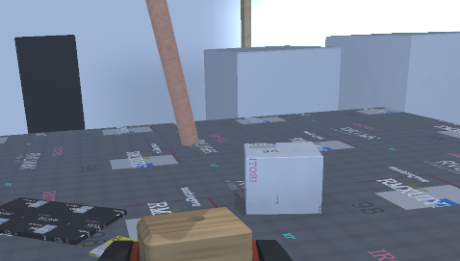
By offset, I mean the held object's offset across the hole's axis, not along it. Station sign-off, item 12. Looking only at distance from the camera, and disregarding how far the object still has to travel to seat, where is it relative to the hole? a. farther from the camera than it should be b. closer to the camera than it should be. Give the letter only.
a

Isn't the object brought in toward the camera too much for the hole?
No

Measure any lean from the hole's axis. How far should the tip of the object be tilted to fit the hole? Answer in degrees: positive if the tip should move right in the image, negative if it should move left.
-9°

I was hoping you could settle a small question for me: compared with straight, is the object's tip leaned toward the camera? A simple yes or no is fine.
No
